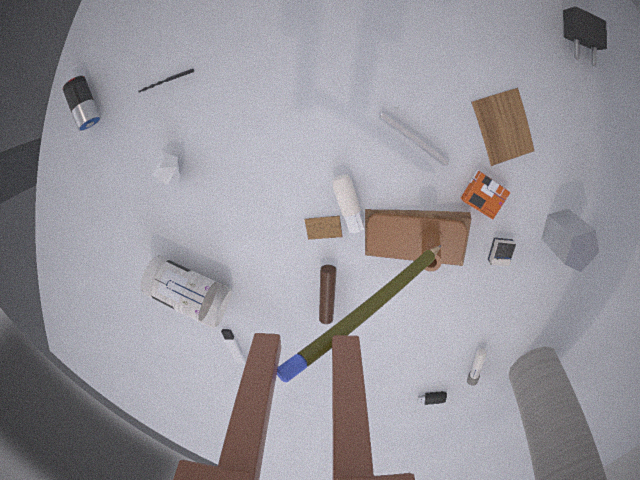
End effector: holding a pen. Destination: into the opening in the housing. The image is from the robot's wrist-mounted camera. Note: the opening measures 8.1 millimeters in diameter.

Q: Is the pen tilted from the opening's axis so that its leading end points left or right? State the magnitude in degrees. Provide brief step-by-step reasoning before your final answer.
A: Leading end at (440, 245)
50 mm back along its center line: (394, 286)
If it were straight, that would be at (443, 292)
The difference has a component of 49.4 px left
At about 1.93 px/mm, that's 49.4 / 1.93 = 25.6 mm
Its rear end leans asin(25.6 / 50) = 31° that way, so its leading end points right
So: right, 31 degrees

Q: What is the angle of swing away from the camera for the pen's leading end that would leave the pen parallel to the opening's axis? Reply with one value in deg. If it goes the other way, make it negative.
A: 1

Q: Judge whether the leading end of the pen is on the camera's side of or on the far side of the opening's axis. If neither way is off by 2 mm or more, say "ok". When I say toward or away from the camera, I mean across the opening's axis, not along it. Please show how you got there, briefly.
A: Leading end at (440, 245), opening at (431, 262)
Gap along the axis ≈ 2.2 mm
Pushed straight in, it lands at (440, 243)
Its miss has a component of 18.4 px towards the camera
Scale that way ≈ 1.35 px/mm
Offset = 18.4 / 1.35 = 13.6 mm
So: camera's side

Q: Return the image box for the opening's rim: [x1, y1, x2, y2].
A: [425, 257, 437, 267]

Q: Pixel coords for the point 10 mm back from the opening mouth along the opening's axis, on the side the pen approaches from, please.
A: (431, 270)

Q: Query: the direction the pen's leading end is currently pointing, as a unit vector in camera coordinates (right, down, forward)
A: [0.74, -0.44, 0.51]

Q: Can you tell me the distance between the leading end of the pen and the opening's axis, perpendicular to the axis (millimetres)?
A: 15.3 mm

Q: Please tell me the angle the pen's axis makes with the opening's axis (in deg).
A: 31 degrees
